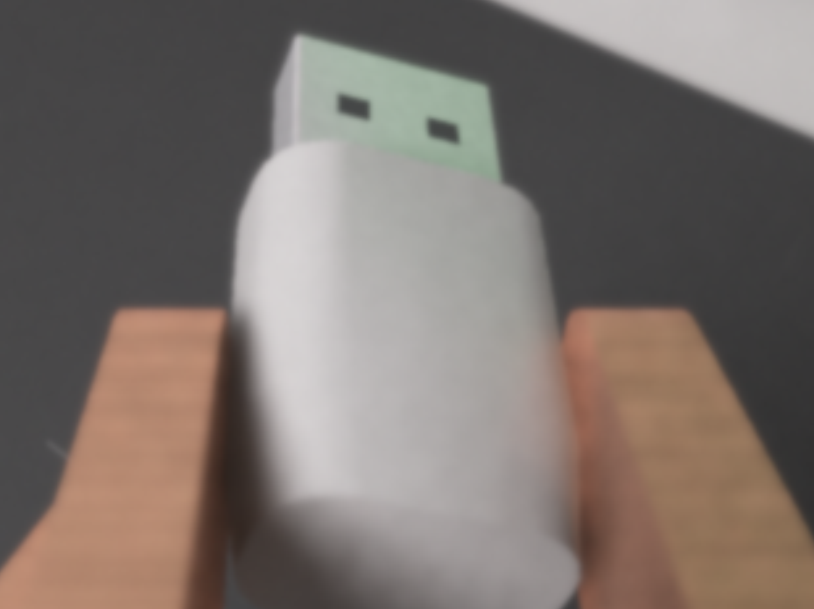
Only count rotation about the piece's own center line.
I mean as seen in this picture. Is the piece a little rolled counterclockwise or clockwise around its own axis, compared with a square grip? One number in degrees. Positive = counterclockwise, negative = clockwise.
-18.5
